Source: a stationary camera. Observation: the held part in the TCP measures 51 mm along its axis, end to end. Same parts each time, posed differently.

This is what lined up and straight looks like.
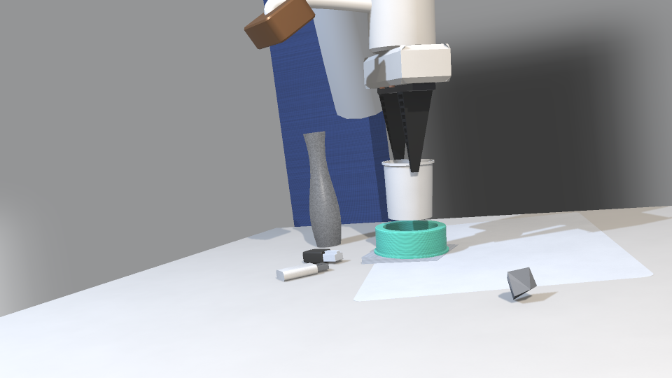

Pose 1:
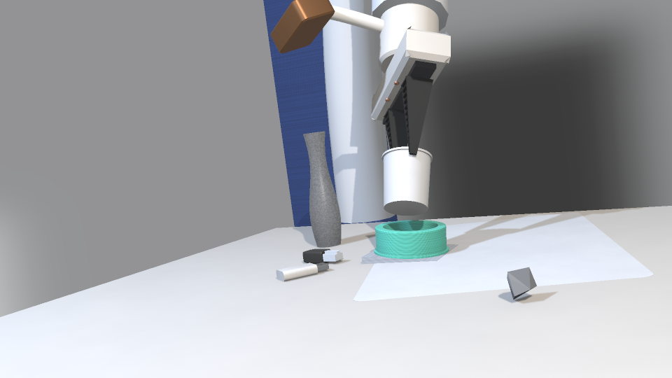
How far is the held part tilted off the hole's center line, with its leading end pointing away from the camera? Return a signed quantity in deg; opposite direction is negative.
-29
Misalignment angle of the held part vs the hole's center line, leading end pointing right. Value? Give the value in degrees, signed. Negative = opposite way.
-3
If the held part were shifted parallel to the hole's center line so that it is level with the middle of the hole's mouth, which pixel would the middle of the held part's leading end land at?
(406, 226)
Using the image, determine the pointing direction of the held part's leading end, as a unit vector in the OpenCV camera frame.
[-0.06, 0.93, -0.37]

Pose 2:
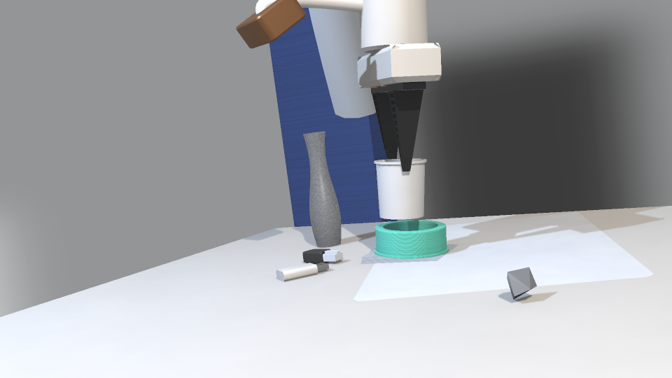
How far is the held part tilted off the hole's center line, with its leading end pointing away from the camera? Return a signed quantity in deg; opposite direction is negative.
-1
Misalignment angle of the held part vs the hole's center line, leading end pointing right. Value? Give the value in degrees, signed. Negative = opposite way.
-1
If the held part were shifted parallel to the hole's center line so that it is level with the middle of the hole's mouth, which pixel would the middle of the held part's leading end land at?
(402, 226)
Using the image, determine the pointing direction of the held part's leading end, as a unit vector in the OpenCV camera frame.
[0.04, 0.99, 0.10]

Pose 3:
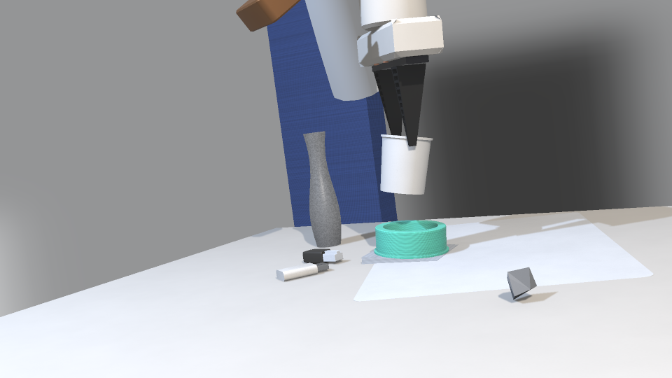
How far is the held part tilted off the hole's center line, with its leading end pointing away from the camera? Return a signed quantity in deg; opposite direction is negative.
-2
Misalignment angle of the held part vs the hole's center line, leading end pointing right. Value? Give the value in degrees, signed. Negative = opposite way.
-7
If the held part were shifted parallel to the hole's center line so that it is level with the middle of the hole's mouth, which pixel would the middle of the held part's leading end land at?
(403, 225)
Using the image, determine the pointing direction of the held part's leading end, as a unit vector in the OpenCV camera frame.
[-0.07, 0.99, 0.09]

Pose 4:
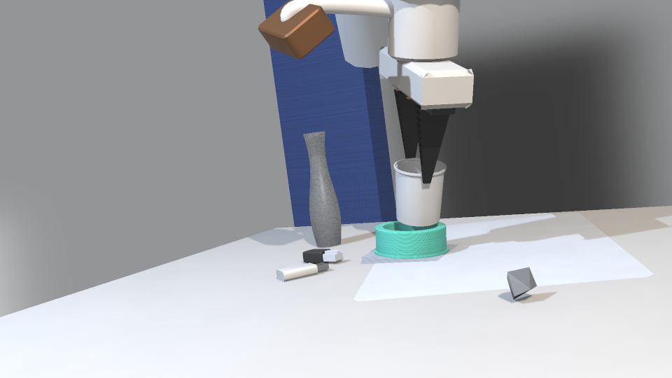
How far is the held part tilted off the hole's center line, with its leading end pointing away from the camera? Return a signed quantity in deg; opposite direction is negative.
13
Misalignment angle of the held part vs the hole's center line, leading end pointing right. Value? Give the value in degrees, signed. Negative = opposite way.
-4
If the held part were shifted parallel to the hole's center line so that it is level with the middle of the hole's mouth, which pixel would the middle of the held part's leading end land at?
(418, 223)
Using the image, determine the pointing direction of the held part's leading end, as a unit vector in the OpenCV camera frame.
[0.01, 0.94, 0.34]

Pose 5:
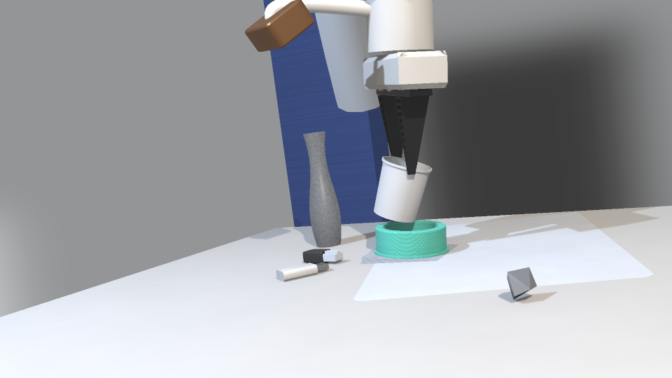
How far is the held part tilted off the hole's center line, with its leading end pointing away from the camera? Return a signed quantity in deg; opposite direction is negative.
5
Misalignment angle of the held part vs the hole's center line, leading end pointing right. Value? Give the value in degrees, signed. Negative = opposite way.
-15
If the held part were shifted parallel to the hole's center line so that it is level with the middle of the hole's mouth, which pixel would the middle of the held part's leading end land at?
(394, 223)
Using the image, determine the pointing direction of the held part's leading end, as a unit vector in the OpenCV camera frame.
[-0.21, 0.95, 0.23]

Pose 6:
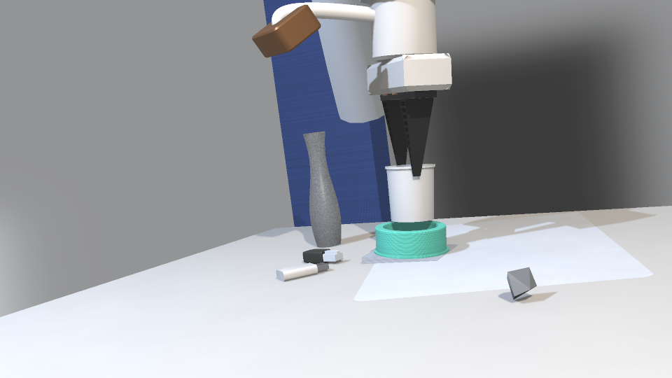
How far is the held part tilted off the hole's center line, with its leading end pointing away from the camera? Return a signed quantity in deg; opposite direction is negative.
-3
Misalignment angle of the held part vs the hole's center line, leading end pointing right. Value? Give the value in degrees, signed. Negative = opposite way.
1
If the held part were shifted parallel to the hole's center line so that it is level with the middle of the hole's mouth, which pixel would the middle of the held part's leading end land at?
(412, 222)
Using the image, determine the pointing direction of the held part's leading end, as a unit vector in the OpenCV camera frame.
[0.05, 1.00, 0.07]
